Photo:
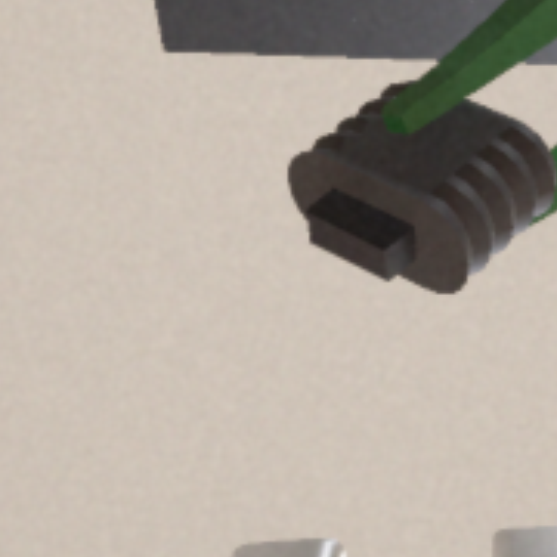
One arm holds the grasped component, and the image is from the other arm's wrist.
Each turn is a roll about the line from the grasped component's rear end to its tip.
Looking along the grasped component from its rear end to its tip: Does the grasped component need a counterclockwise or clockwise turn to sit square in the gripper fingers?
Clockwise
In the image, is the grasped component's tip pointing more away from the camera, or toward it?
Toward
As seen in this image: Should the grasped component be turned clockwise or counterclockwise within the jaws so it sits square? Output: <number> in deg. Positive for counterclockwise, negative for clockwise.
23
